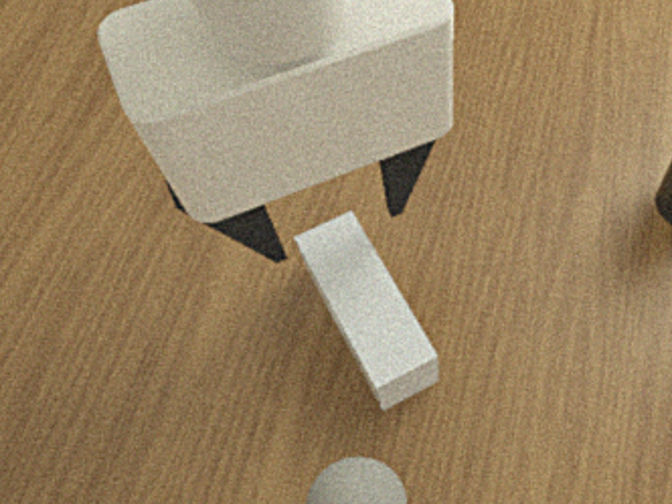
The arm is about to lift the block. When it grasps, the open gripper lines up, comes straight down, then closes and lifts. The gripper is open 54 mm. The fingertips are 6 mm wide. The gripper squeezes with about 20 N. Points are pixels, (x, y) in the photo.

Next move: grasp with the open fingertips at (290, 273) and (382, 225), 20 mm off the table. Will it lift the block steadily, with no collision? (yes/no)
yes
